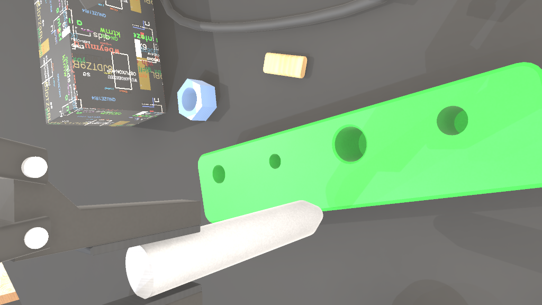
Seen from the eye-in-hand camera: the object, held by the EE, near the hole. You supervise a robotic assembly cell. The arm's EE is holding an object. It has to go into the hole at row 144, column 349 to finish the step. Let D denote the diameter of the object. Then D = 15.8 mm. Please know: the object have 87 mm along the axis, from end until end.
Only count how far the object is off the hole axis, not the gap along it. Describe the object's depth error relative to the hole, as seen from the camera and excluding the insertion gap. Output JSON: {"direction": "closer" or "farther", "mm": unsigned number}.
{"direction": "farther", "mm": 17.5}

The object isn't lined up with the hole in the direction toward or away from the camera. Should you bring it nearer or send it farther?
Nearer

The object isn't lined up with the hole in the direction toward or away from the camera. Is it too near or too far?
Too far

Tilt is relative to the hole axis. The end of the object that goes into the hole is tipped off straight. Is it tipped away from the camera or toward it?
toward

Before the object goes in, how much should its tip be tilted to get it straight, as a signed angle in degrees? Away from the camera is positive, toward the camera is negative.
+3°

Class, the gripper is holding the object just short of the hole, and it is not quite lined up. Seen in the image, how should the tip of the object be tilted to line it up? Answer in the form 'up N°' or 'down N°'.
down 2°

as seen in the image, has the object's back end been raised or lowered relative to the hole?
it's been lowered.

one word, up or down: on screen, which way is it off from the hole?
down

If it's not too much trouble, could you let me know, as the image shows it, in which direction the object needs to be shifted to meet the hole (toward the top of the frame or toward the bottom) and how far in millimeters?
Toward the top of the frame, 28.6 mm
